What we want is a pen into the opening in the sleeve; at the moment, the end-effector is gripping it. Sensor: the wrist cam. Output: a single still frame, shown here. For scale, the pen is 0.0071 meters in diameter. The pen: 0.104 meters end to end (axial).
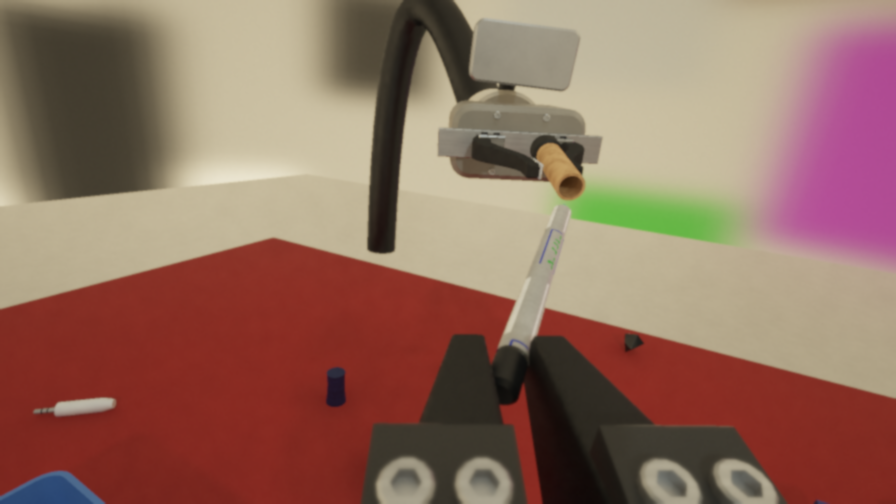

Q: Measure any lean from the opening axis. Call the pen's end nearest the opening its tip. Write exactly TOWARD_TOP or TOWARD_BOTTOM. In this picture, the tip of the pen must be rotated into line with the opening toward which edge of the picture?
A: TOWARD_TOP
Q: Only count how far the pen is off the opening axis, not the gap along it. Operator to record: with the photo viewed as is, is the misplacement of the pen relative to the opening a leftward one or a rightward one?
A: Leftward
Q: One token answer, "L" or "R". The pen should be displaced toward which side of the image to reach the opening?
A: R
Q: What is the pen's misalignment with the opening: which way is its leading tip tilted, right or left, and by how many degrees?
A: Right, 22 degrees
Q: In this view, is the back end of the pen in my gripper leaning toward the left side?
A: Yes
